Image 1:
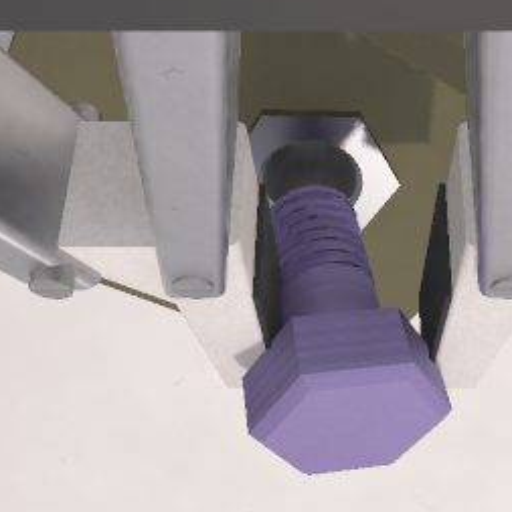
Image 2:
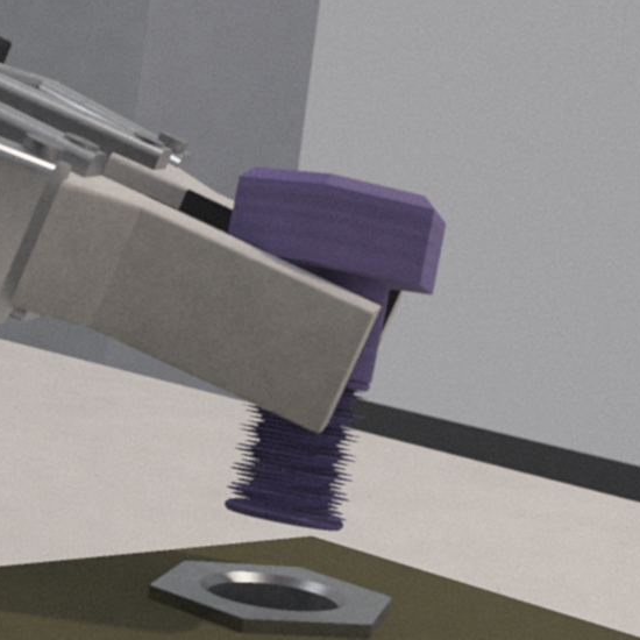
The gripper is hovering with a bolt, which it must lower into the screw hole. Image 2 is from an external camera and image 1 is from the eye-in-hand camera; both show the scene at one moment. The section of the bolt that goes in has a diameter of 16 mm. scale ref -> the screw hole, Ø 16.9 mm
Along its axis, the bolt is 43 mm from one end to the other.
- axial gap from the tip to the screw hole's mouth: 9.3 mm
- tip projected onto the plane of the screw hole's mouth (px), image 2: (273, 591)
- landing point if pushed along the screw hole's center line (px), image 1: (309, 184)
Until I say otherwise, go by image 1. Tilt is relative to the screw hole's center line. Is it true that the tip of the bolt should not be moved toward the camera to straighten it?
Yes
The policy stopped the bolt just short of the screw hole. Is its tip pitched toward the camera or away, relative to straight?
Its tip is pitched toward the camera.
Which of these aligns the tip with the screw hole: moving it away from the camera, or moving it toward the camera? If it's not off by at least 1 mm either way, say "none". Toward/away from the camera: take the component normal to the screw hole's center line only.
none
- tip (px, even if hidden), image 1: (310, 218)
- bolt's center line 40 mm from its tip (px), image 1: (350, 413)
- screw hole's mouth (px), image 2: (273, 591)
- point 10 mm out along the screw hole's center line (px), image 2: (283, 513)
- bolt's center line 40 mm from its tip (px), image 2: (342, 210)
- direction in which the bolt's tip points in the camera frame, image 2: [-0.19, 0.98, -0.05]
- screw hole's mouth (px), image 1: (310, 184)
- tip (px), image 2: (282, 519)
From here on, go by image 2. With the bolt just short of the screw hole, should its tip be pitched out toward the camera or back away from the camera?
Back away from the camera
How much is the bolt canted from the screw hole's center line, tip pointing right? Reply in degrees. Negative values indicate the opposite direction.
-4
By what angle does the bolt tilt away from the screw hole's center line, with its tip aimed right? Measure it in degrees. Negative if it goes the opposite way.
-4
